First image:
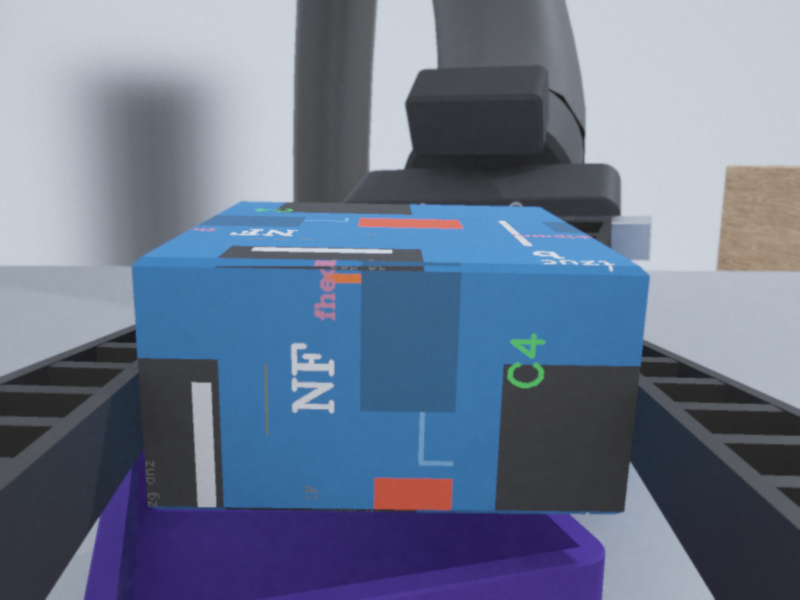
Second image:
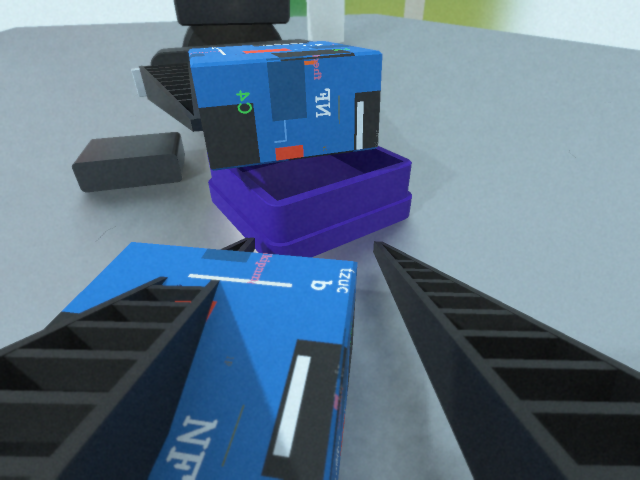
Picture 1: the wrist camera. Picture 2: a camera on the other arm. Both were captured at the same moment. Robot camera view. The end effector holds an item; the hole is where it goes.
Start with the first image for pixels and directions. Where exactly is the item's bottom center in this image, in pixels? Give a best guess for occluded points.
(387, 419)
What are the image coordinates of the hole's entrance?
(322, 480)
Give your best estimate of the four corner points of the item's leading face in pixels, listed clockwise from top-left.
(245, 360), (528, 364), (614, 514), (158, 509)
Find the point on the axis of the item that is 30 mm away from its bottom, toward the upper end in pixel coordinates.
(391, 240)
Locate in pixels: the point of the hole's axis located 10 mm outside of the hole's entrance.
(322, 423)
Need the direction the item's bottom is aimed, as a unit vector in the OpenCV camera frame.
[-0.02, 0.97, 0.24]
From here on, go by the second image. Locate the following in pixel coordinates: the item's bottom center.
(280, 137)
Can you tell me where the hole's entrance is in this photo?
(305, 154)
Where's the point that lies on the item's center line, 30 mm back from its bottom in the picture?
(273, 56)
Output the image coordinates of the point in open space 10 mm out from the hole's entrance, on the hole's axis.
(304, 132)
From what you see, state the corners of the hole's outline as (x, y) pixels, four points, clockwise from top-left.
(214, 149), (323, 124), (404, 161), (277, 200)
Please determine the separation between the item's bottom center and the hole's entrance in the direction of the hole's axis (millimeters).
9.9 mm
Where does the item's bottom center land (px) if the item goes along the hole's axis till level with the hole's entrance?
(282, 159)
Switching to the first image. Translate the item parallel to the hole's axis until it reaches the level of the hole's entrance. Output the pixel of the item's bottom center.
(387, 475)
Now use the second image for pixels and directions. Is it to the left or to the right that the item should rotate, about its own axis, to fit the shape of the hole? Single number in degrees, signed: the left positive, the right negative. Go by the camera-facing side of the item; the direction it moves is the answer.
-16
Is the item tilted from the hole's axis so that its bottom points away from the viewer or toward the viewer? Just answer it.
Toward
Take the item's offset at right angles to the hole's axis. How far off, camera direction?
4.5 mm too close to the camera.
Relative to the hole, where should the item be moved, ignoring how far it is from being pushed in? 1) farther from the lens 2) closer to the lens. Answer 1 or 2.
1
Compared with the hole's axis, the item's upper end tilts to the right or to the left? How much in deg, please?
Left, 1°
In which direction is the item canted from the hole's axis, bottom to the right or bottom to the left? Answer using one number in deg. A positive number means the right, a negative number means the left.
1
